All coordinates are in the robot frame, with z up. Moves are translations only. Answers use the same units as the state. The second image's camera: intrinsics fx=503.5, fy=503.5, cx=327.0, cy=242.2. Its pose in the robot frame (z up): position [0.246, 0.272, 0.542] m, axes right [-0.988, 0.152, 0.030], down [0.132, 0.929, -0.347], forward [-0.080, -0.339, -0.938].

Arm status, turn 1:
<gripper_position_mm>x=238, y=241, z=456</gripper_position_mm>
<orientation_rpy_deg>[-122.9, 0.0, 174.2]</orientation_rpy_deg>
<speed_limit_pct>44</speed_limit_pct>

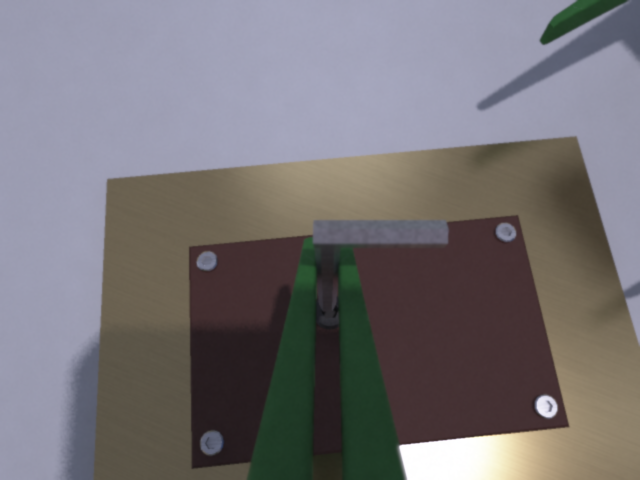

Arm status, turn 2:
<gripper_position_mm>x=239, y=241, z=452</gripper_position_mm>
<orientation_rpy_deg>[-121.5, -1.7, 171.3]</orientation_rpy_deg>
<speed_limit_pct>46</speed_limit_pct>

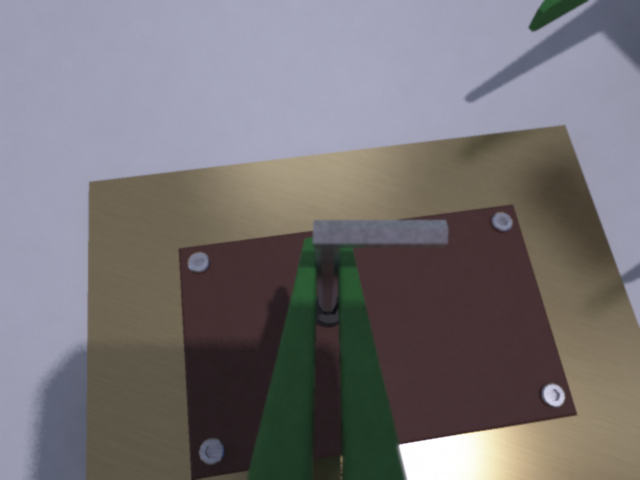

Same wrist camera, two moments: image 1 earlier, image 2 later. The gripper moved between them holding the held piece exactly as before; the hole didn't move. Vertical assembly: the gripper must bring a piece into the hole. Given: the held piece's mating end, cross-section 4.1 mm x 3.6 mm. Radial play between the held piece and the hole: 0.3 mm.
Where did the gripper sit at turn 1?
x=238, y=241, z=456
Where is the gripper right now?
x=239, y=241, z=452
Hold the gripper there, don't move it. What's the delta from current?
x=0, y=0, z=0
